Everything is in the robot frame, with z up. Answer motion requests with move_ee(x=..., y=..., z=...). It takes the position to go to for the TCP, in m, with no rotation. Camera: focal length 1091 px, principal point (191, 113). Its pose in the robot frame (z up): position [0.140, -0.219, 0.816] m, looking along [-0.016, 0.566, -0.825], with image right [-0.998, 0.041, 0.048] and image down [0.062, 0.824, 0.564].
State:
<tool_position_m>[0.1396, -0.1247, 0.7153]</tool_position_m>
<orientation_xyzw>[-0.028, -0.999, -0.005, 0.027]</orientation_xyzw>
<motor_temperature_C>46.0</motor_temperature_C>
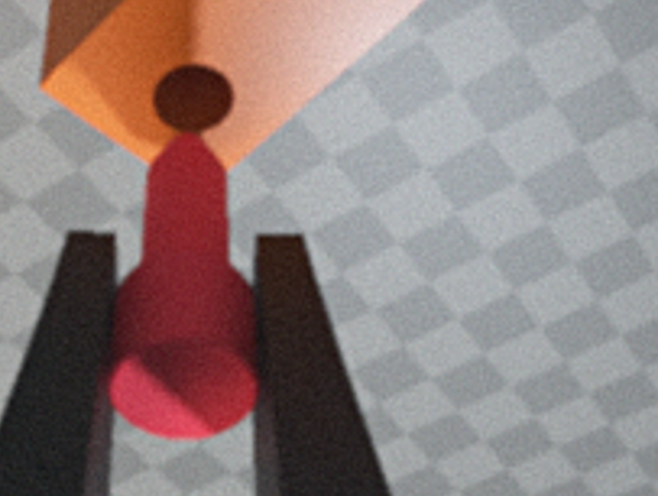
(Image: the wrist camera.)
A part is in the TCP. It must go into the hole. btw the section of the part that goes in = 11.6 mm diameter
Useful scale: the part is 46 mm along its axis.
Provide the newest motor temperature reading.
46.0 C
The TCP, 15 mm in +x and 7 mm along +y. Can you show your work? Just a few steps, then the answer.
Now at [0.1396, -0.1247, 0.7153]
Move by [0.0150, 0.0070, 0.0000]
x: 0.1396 + 0.0150 = 0.1546
y: -0.1247 + 0.0070 = -0.1177
z: 0.7153 + 0.0000 = 0.7153
So: move_ee(x=0.1546, y=-0.1177, z=0.7153)
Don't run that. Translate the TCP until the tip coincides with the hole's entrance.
move_ee(x=0.1383, y=-0.1324, z=0.7136)
